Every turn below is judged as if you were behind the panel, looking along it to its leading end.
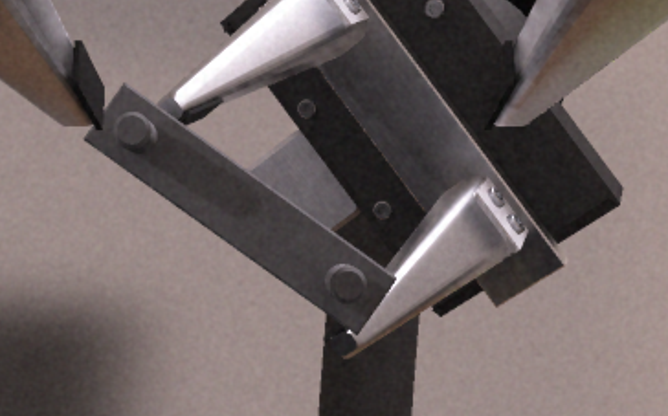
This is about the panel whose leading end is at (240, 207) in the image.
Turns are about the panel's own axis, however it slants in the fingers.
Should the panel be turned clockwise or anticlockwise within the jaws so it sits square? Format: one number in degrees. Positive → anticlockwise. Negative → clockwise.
+17.6
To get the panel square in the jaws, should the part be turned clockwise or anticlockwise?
Anticlockwise
